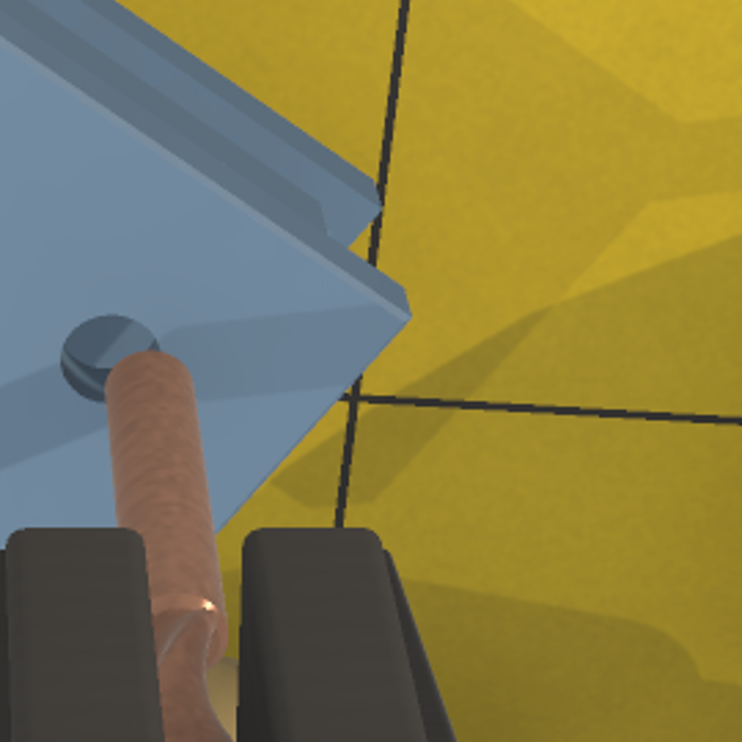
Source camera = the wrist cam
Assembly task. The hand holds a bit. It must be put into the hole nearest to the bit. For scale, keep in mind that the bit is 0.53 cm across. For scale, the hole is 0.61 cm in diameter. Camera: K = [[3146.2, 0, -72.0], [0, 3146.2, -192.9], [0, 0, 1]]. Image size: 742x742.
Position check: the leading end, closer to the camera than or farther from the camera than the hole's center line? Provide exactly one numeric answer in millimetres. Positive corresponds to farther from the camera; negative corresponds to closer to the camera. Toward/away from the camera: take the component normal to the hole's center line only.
0.9

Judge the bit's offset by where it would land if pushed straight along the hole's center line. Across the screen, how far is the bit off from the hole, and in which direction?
2.1 mm to the right

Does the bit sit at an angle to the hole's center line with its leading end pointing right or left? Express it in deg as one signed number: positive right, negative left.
0
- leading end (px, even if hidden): [148, 385]
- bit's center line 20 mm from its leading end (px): [171, 577]
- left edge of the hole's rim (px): [60, 364]
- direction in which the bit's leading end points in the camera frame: [0.01, -0.34, 0.94]
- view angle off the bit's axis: 31°
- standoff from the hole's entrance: 1.9 mm
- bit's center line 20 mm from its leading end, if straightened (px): [171, 577]
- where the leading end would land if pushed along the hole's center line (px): [147, 369]
